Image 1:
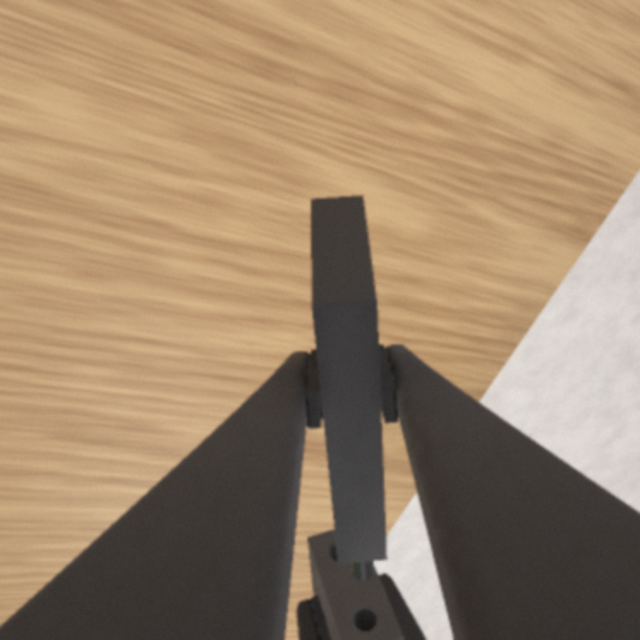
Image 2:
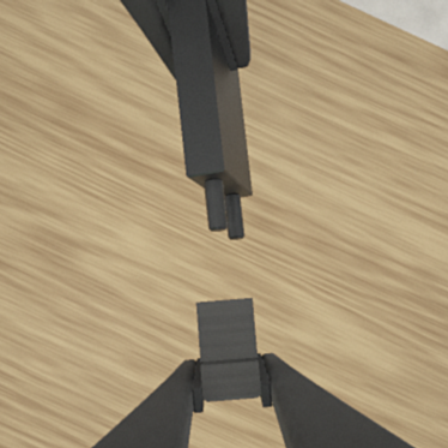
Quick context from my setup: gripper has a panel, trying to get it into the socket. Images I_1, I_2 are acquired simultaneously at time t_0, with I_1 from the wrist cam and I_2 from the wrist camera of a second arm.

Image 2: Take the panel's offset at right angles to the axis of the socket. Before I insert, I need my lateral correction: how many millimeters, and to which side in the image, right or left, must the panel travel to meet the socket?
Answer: 2.5 mm, left

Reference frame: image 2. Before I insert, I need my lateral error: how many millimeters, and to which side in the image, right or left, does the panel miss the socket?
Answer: 2.5 mm, right

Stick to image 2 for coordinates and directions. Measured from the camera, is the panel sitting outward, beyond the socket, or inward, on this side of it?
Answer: Inward

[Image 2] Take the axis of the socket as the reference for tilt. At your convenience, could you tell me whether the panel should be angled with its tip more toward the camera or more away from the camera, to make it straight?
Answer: Toward

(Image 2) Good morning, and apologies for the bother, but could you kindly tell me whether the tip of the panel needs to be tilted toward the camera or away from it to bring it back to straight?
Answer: Toward

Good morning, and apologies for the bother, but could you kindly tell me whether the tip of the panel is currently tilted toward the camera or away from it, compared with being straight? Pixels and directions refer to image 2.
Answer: Away

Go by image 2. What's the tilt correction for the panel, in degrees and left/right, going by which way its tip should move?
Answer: 2° left

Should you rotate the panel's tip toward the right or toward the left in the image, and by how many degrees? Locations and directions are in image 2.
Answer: Toward the left, 2°
